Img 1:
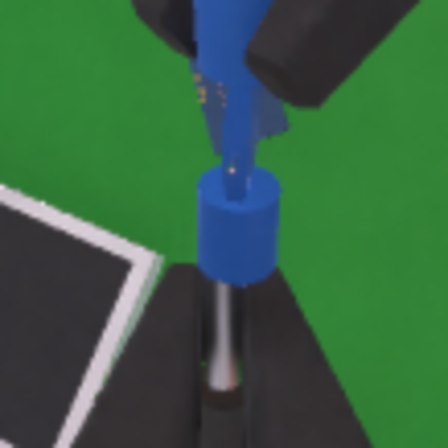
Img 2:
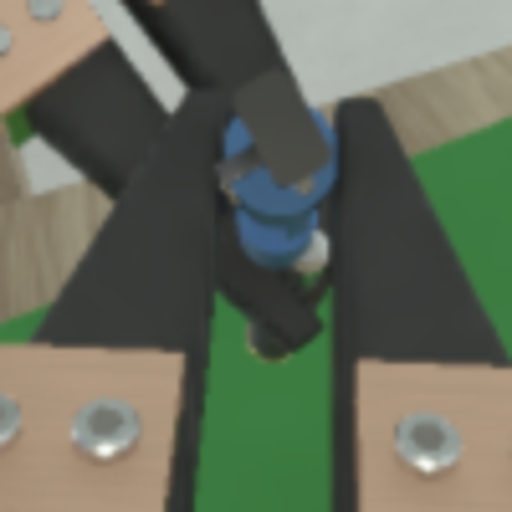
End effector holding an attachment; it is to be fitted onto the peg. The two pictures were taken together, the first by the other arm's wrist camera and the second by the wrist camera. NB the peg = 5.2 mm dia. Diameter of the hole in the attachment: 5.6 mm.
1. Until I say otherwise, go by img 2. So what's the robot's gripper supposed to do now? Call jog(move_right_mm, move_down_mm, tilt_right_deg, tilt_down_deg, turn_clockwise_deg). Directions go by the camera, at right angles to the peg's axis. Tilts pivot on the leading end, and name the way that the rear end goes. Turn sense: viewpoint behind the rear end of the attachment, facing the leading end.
jog(4.0, 2.2, 3, 0, 0)
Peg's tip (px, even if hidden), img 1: [222, 249]
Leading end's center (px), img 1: [236, 260]
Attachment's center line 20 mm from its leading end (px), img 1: [242, 115]
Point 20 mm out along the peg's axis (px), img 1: [221, 105]
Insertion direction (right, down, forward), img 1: [0.01, 0.91, 0.41]
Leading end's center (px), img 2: [277, 227]
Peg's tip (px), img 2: [308, 249]
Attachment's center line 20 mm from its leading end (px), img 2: [278, 193]
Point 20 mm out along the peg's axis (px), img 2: [321, 217]
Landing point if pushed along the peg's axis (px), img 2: [276, 230]
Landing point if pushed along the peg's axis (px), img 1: [236, 270]
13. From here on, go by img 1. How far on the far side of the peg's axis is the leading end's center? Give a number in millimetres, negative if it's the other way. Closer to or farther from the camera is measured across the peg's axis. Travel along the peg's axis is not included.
-4.2
